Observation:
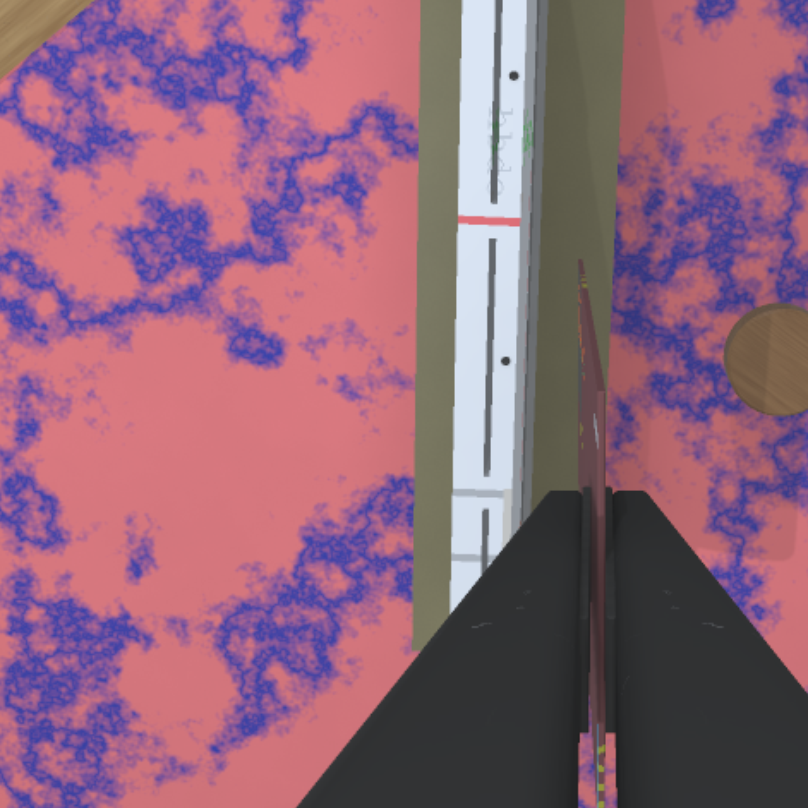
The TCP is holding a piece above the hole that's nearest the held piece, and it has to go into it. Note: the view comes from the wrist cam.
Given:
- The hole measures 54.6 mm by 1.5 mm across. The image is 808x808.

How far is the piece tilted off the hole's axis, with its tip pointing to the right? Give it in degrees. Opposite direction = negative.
-2
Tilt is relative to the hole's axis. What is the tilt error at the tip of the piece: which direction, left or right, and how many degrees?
Left, 2°
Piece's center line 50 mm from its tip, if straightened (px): (575, 491)
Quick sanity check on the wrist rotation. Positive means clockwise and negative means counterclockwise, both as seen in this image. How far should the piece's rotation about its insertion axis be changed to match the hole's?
2°
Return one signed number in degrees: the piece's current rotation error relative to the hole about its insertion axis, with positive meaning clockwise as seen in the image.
-2
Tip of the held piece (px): (580, 391)
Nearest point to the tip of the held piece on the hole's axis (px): (478, 388)
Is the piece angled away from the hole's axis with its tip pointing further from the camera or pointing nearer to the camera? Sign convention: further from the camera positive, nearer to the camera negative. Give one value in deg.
1
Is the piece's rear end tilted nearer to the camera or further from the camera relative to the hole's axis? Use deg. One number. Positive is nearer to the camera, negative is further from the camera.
1
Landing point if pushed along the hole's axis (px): (581, 362)
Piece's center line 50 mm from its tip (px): (589, 491)
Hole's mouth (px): (489, 360)
